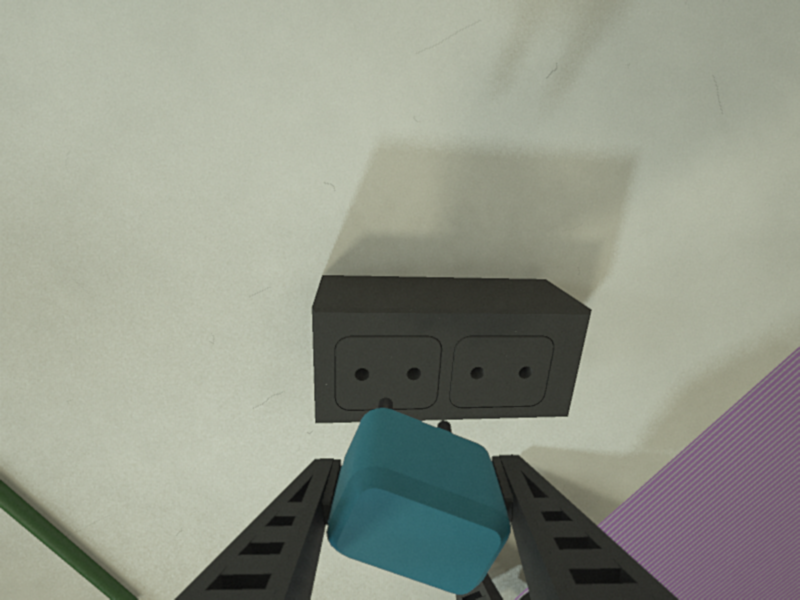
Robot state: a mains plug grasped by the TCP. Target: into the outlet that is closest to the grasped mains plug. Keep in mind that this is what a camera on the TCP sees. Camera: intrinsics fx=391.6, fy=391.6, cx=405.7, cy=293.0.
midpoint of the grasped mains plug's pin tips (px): (415, 414)
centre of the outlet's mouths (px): (388, 374)
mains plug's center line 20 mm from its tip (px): (416, 459)
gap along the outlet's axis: 27.6 mm
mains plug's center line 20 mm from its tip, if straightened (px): (425, 463)
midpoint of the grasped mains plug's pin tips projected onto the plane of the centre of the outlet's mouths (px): (405, 367)

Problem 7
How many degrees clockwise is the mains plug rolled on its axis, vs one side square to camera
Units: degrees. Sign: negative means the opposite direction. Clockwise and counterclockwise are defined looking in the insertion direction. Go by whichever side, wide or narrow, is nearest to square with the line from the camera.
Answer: 25

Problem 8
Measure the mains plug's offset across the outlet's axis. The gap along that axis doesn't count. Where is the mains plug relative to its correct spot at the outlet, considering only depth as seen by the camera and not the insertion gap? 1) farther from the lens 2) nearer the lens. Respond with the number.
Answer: 2

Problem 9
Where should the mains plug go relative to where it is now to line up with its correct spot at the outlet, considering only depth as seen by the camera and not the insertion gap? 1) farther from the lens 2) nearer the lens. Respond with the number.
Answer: 1

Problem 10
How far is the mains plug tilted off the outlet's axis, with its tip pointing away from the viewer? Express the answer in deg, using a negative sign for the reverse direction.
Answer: 5

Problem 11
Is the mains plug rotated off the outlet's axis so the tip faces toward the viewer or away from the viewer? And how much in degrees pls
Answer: 5 degrees away

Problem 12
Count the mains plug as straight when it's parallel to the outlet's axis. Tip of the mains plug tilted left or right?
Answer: Right

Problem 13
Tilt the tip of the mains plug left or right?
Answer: Left

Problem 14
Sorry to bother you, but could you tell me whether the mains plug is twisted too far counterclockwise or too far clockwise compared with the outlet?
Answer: Clockwise

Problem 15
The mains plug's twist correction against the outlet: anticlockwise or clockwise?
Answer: The twist correction is anticlockwise.

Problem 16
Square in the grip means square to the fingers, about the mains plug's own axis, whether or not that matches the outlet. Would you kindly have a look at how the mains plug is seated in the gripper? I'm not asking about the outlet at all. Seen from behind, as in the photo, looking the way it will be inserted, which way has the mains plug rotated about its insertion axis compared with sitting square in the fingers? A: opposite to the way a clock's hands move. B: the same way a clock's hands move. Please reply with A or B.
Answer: B

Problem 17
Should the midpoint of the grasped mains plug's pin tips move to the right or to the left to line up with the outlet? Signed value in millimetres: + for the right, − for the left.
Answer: -6.5

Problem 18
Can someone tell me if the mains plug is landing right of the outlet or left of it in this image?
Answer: It's landing right of it.
